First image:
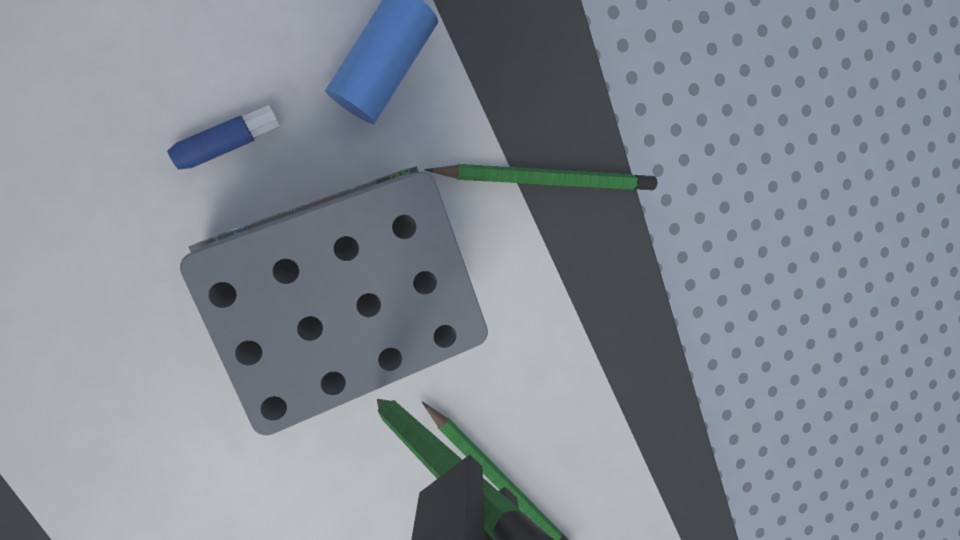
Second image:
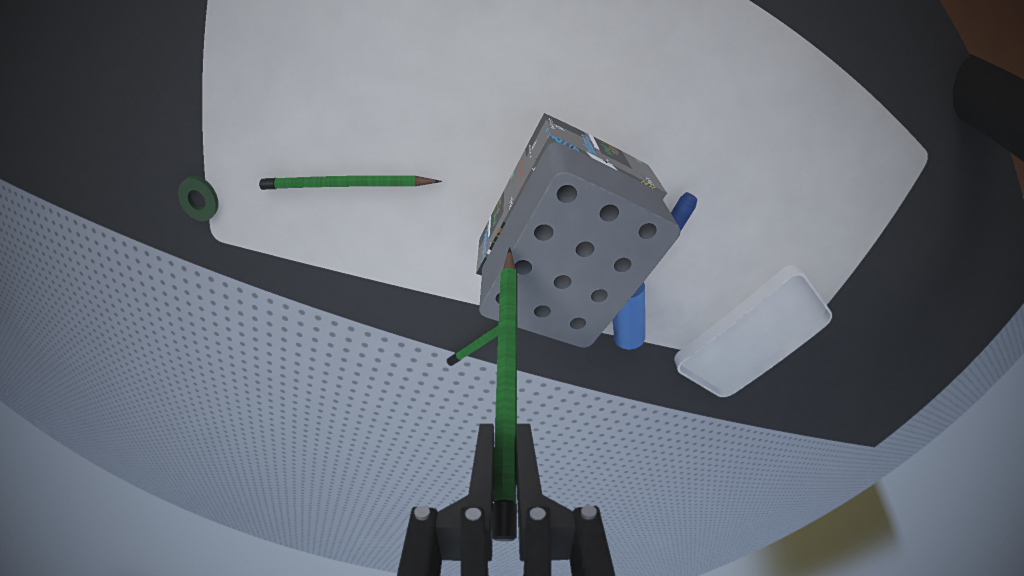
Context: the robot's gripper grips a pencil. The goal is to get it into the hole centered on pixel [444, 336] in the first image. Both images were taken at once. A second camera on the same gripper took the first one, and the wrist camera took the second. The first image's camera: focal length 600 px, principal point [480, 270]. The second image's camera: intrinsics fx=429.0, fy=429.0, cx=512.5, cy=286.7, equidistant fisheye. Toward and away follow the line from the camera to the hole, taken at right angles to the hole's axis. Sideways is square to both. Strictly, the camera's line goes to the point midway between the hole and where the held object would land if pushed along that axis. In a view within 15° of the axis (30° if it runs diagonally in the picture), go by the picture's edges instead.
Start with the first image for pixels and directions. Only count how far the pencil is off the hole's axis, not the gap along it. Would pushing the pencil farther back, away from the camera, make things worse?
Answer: Yes
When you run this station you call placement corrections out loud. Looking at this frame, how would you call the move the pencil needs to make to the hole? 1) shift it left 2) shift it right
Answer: 2
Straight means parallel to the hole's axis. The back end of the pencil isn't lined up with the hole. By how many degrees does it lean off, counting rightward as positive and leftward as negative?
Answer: +9°
